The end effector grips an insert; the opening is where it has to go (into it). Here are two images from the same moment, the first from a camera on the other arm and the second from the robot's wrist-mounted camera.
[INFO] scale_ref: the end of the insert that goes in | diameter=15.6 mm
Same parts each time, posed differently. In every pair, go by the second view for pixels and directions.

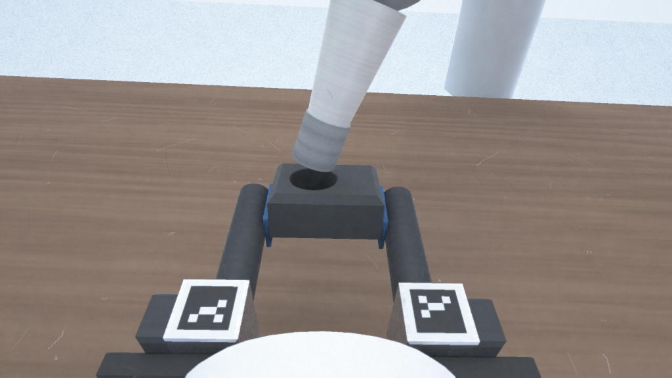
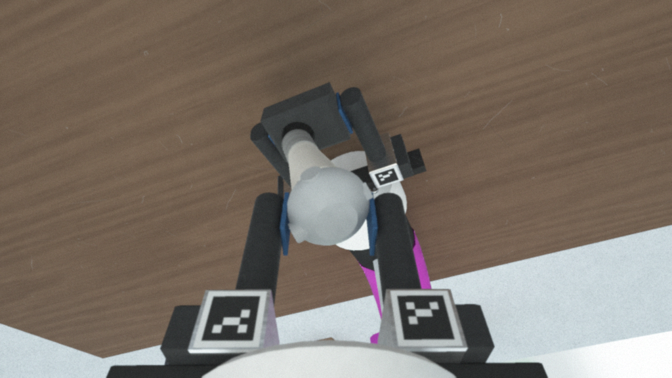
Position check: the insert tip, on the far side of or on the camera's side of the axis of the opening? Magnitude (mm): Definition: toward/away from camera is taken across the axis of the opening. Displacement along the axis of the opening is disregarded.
0.1 mm to the far side

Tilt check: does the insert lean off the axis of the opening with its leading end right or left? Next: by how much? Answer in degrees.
13° left

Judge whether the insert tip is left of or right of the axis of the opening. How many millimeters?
0.2 mm left

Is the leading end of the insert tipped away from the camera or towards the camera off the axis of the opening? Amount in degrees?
13° away
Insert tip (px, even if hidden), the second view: (297, 143)
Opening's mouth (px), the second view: (298, 136)

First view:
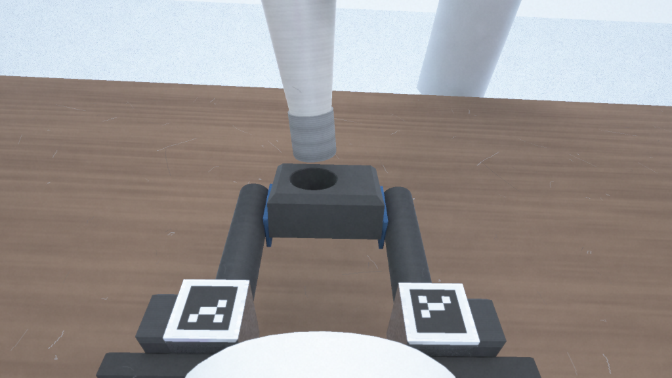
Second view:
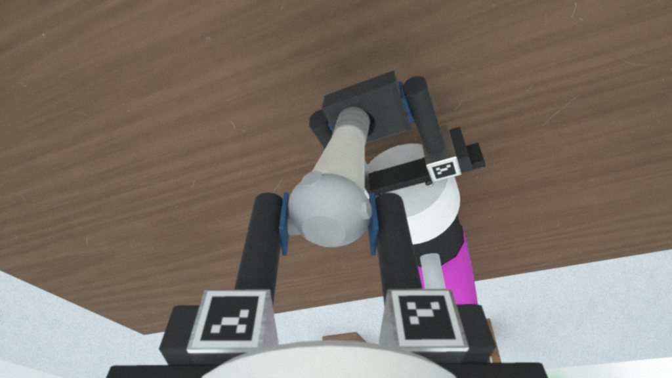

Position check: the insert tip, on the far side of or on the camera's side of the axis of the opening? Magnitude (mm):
6.1 mm to the camera's side

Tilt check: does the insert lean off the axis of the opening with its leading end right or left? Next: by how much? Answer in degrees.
6° right

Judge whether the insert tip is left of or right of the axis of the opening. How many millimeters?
2.5 mm left

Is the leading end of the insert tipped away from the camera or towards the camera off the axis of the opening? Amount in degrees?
1° towards
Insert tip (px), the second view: (353, 120)
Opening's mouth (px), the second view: (358, 124)

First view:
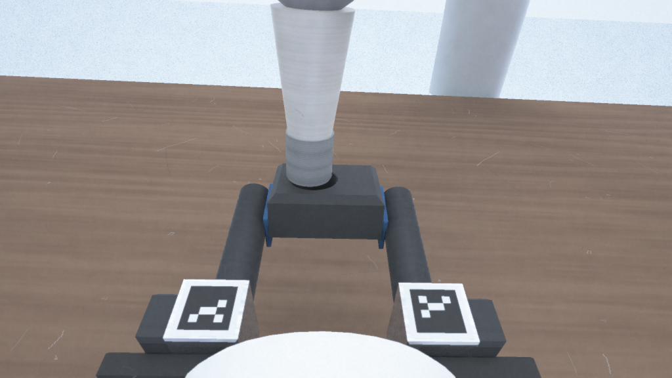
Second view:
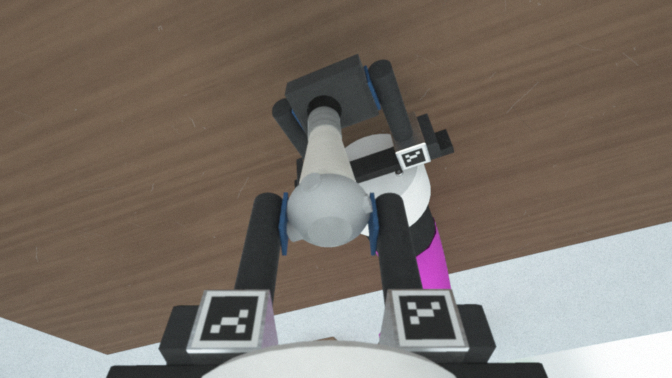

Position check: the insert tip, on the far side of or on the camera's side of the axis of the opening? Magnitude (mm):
3.3 mm to the far side

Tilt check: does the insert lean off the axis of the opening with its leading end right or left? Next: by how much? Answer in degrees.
2° left

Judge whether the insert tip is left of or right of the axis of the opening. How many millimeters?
0.1 mm left

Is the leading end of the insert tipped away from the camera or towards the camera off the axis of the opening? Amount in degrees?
1° towards
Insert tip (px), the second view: (323, 120)
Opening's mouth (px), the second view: (324, 111)

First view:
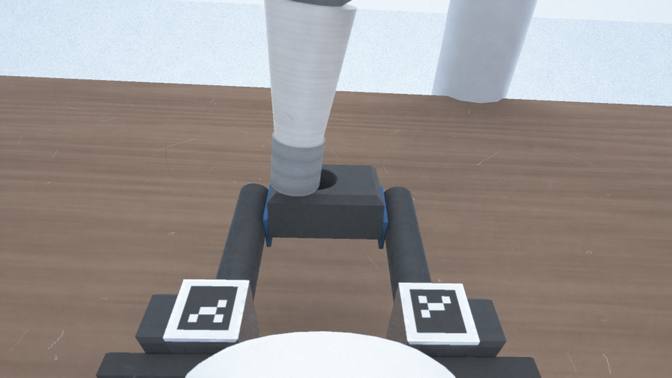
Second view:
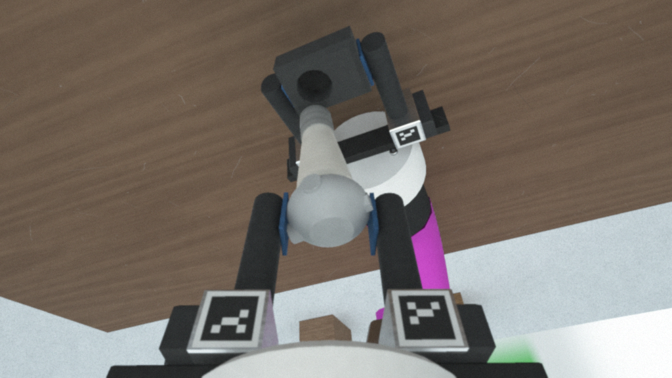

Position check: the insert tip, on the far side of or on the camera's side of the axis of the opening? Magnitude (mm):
14.1 mm to the far side

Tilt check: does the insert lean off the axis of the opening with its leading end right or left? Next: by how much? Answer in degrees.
6° left

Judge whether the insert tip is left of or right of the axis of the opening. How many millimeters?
1.2 mm right

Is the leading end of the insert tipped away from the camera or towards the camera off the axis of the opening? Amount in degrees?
1° away
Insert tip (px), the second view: (315, 118)
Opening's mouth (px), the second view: (314, 87)
